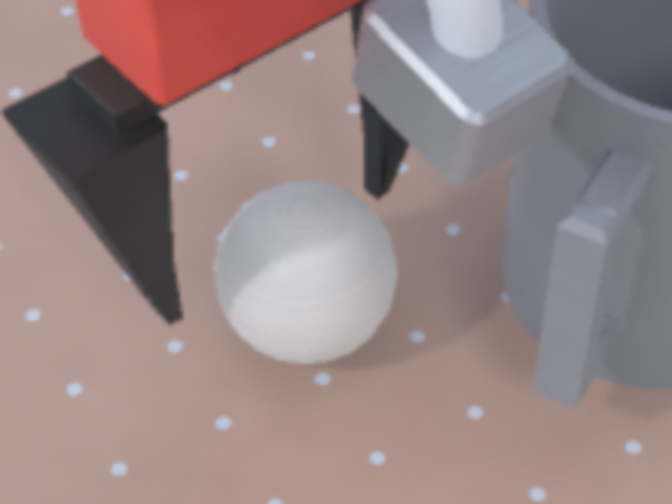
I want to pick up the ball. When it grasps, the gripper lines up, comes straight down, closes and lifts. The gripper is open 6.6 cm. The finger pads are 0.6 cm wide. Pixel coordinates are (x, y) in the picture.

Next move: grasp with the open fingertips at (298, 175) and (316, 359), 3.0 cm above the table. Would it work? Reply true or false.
true
